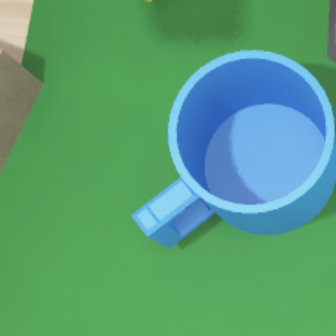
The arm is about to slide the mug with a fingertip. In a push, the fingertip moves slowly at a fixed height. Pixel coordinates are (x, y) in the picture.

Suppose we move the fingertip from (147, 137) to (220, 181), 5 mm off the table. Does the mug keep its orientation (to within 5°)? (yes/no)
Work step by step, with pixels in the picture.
In the picture, it goes mostly right.
The center of mass is at (251, 160). Projected to the push's height, it's at (257, 172).
The push's line passes below the center of mass.
Pushing right, below the center of mass, turns it counterclockwise.
Answer: no
